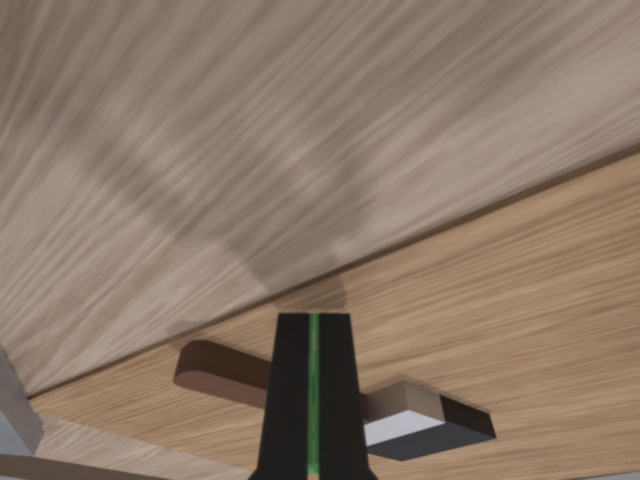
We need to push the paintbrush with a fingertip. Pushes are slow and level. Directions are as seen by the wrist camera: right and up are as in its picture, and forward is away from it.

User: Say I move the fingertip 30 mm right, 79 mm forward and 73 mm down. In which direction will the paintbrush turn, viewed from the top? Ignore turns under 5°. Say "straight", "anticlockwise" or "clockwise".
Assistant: straight

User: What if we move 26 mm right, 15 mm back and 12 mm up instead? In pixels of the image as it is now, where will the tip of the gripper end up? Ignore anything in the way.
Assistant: [407, 289]
